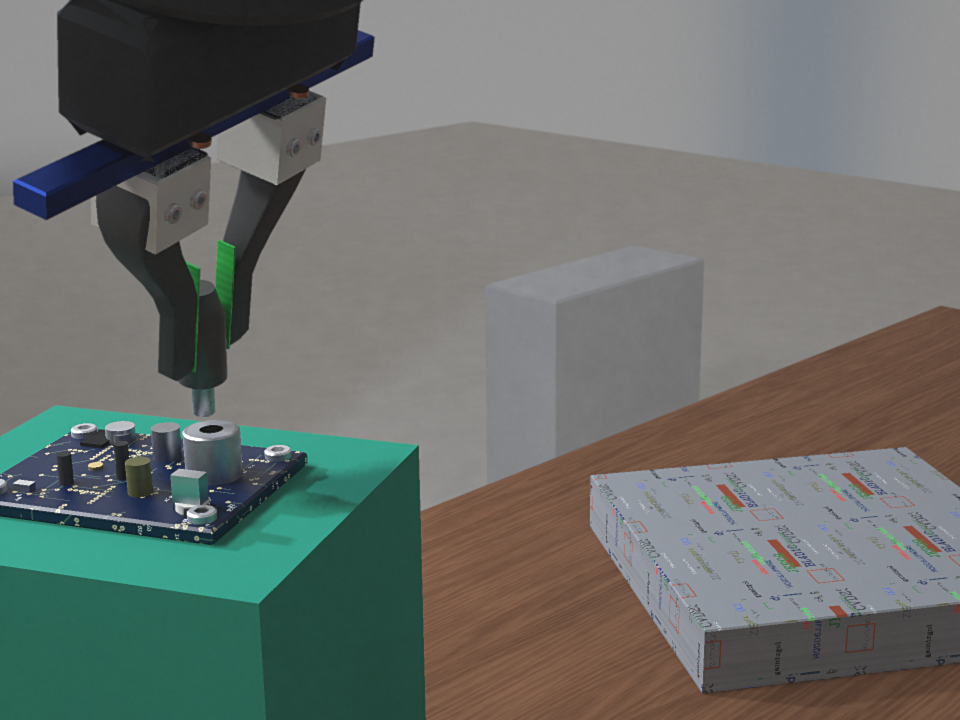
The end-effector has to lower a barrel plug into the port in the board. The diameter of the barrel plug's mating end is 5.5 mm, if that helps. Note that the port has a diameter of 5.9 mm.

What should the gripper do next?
Tilt the barrel plug's back end 14° away from the camera, pivoting on its tip. Move the barrel plug 1.5 mm right and 4.1 mm towards the camera. Then guide it straight in.
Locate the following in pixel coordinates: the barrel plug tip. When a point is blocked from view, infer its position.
[204, 413]
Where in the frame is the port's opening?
[211, 429]
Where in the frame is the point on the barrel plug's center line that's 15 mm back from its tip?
[201, 361]
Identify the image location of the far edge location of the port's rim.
[210, 425]
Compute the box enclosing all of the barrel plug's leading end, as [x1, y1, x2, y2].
[196, 409, 211, 418]
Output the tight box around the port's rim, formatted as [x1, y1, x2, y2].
[199, 425, 223, 433]
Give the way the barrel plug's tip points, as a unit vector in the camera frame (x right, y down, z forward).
[-0.05, 0.85, 0.52]
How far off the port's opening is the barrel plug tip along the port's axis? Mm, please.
2.7 mm
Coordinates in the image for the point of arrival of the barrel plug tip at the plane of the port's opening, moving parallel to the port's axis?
[204, 424]
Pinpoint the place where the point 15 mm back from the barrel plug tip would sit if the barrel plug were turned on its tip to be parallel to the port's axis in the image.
[199, 355]
